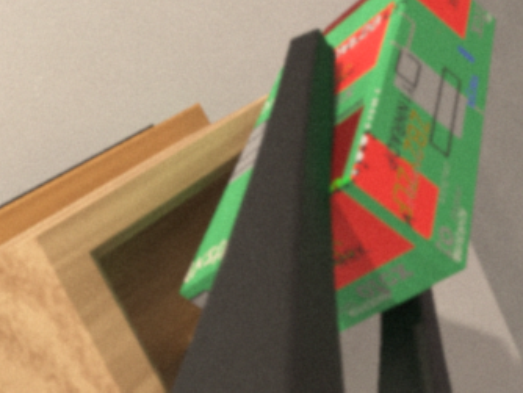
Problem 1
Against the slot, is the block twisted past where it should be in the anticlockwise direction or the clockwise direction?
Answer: anticlockwise

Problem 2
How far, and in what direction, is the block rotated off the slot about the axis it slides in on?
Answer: 24 degrees counterclockwise

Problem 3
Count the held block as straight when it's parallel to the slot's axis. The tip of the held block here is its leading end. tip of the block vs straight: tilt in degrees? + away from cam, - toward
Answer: +2°

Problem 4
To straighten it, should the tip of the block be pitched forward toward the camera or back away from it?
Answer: The tip should be pitched forward toward the camera.

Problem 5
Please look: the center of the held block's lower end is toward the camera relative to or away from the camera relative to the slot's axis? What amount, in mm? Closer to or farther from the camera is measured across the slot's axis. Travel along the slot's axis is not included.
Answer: 3.5 mm away

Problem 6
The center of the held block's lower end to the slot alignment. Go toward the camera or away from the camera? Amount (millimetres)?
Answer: 3.5 mm toward

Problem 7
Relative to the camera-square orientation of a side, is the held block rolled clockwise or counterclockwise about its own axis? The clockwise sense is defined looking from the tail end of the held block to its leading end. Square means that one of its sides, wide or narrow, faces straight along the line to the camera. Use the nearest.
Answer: Counterclockwise

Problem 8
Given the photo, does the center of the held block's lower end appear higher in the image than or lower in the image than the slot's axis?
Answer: Higher
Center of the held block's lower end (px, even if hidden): (280, 194)
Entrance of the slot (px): (259, 230)
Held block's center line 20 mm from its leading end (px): (349, 146)
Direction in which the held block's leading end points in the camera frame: [-0.64, 0.53, 0.55]
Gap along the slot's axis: 4.9 mm
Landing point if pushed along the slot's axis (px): (263, 201)
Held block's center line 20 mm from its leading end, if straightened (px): (359, 161)
